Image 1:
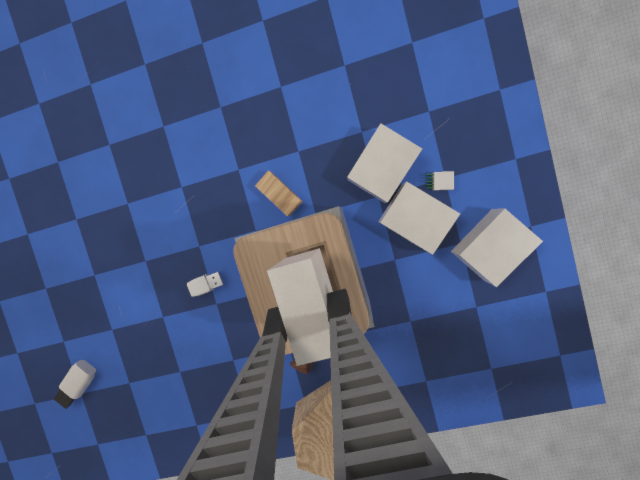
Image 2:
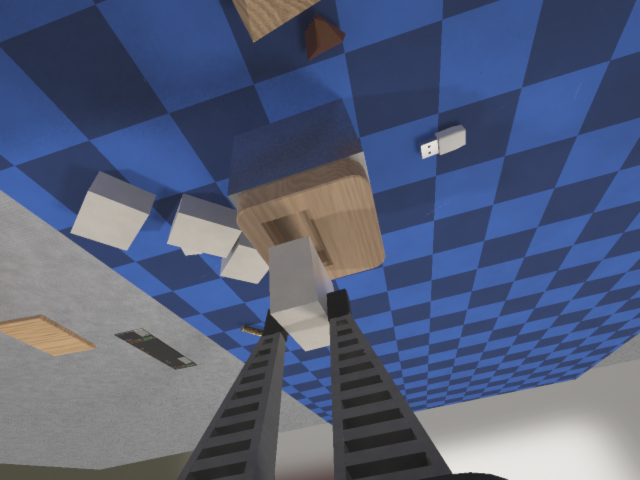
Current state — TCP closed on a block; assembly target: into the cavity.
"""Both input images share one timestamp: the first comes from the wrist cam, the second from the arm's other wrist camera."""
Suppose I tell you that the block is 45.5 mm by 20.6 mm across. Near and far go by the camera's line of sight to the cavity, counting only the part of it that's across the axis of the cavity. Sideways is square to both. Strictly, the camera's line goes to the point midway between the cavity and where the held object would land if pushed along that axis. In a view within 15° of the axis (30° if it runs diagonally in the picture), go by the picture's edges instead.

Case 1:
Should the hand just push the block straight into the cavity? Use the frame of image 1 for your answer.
Yes. It's lined up and straight, so push it straight in.
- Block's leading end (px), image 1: [314, 291]
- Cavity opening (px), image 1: [317, 286]
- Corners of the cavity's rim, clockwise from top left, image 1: [289, 254], [323, 244], [345, 317], [311, 326]
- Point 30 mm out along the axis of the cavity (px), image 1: [310, 300]
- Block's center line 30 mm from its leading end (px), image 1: [305, 309]
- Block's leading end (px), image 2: [303, 267]
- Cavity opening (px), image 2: [300, 246]
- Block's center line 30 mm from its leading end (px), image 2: [309, 318]
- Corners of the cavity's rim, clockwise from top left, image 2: [265, 225], [305, 212], [329, 263], [296, 272]
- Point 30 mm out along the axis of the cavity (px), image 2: [305, 291]
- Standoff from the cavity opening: 14.8 mm
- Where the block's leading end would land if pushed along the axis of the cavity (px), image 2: [301, 246]
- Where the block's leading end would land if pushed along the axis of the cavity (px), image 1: [317, 285]
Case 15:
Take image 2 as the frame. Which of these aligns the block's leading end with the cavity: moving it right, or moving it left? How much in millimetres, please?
Left, 0.2 mm
